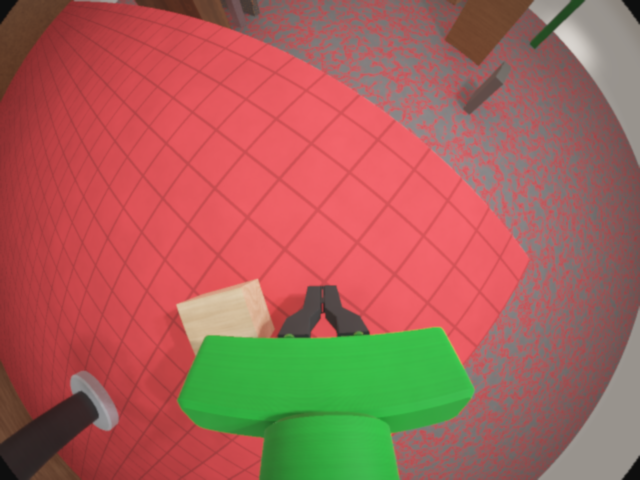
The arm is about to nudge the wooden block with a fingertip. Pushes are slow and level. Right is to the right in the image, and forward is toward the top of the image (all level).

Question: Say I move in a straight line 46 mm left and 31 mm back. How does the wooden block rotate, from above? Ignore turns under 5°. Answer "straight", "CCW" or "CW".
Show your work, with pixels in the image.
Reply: The push goes from (322, 291) to (259, 330).
In the image, it goes mostly left.
The center of mass is at (227, 318).
The push's line passes below the center of mass.
Pushing left, below the center of mass, turns it clockwise.
Answer: CW
